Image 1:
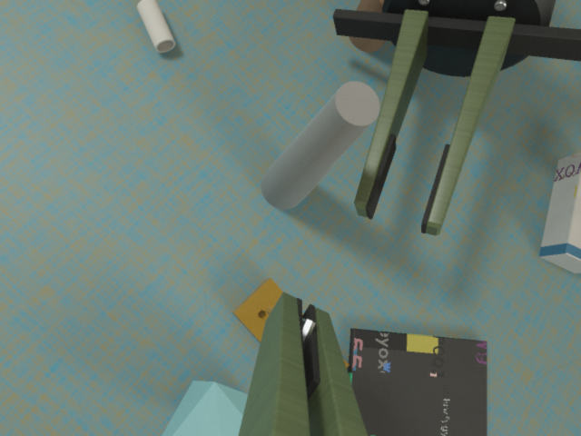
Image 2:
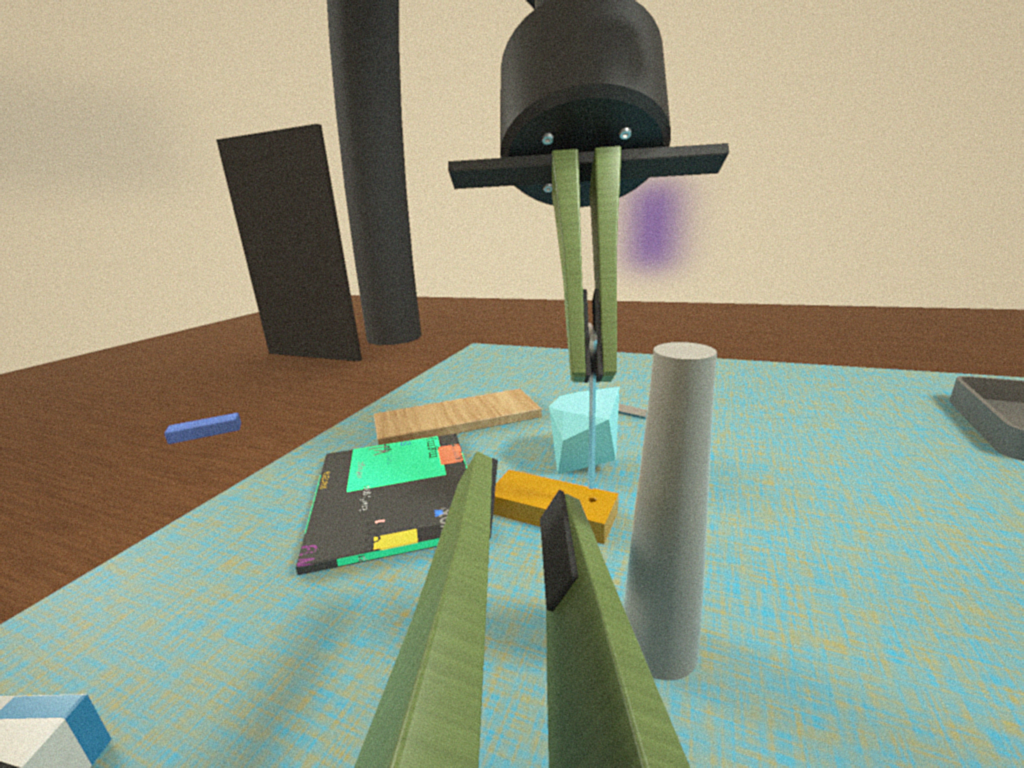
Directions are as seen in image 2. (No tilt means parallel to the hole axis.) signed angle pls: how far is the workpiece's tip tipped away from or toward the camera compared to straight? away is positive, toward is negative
-2.7°
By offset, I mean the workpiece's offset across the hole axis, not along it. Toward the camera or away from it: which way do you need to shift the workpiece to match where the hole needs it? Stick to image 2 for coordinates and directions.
Away
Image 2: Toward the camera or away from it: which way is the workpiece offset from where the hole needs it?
Toward
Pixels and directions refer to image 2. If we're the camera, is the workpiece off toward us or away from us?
toward us
